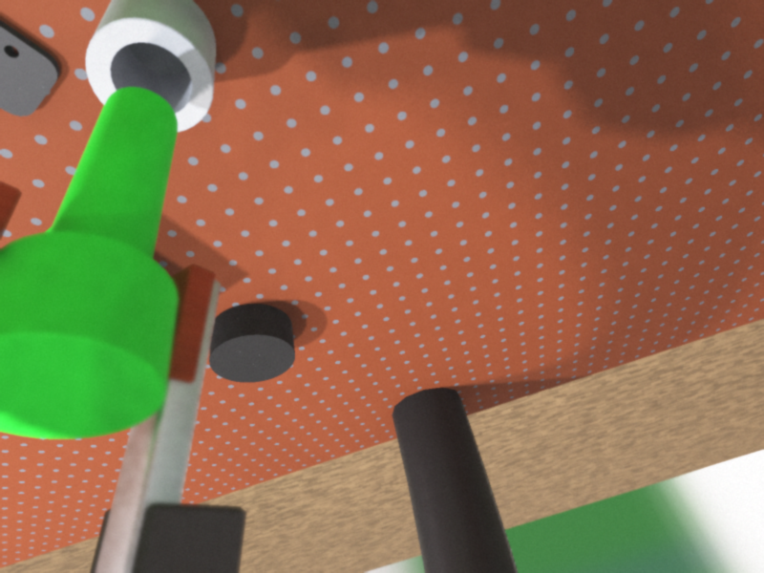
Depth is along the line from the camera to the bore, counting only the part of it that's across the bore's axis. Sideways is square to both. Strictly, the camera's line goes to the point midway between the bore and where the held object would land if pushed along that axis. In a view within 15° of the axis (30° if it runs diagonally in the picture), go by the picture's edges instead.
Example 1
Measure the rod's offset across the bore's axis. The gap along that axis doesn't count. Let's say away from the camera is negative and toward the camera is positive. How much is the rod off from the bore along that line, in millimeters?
-3 mm

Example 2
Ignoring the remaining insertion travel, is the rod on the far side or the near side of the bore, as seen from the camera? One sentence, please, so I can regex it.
It is on the far side.

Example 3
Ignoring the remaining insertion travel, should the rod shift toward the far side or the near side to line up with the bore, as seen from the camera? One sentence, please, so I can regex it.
It should shift toward the near side.
